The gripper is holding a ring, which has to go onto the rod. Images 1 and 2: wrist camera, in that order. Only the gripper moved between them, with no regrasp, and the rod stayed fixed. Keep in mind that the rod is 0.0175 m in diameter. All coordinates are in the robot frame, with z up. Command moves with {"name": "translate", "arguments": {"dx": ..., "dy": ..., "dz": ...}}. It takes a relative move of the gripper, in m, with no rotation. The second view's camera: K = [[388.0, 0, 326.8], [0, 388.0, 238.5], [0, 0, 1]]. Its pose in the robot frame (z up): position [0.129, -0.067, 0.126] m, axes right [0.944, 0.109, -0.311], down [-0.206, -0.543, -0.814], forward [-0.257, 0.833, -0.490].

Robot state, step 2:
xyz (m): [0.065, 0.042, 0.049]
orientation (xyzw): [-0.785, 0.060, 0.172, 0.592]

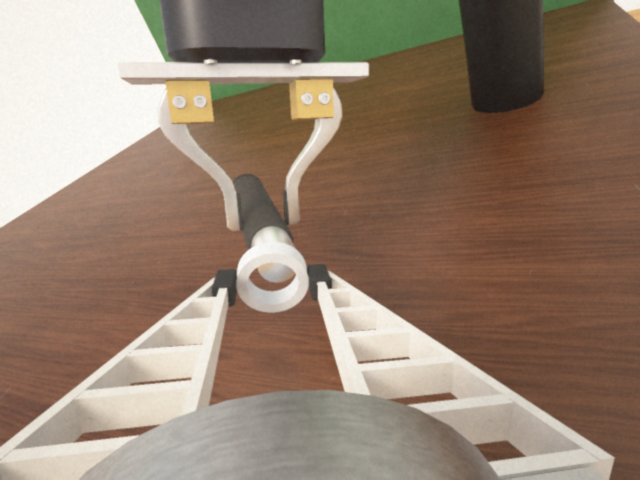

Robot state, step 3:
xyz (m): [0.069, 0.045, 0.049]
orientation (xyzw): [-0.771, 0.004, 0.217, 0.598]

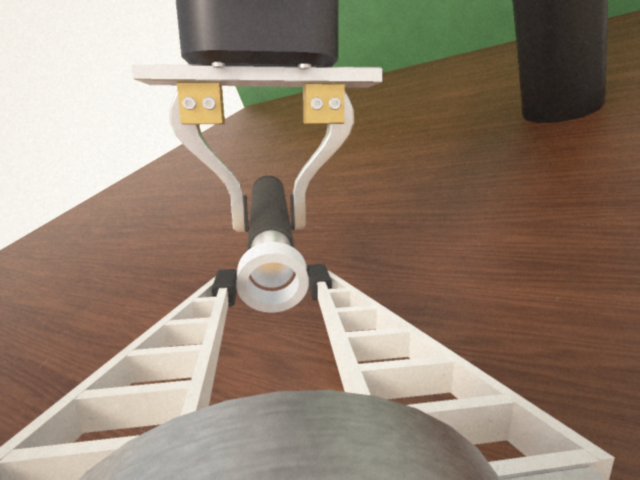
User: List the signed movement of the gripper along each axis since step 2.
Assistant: [0.004, 0.003, 0.000]

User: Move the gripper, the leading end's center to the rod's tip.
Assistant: {"name": "translate", "arguments": {"dx": -0.002, "dy": 0.006, "dz": -0.002}}
